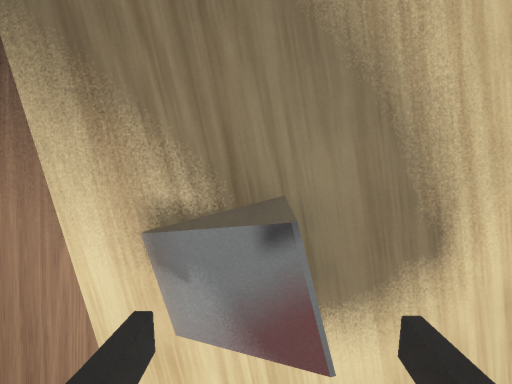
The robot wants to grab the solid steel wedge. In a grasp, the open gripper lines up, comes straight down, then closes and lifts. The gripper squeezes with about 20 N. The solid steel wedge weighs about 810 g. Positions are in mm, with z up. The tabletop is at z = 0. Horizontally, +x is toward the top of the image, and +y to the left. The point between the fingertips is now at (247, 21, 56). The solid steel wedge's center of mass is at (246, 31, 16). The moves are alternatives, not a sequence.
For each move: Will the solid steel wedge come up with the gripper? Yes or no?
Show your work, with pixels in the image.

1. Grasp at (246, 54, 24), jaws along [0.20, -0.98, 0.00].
Open fingertips: (109, 299) and (279, 268)
Their height above the table: 24 mm
Way in: a finger hits the solid steel wedge at (297, 275).
Answer: No

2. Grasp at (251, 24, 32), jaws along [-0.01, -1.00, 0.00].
Open fingertips: (169, 283) and (360, 286)
Their height above the table: 32 mm
Way in: clear.
The fingers overlap it by 15 mm from their tips.
They meet a corner or a slope.
That's too steep for friction to hold.
Answer: No
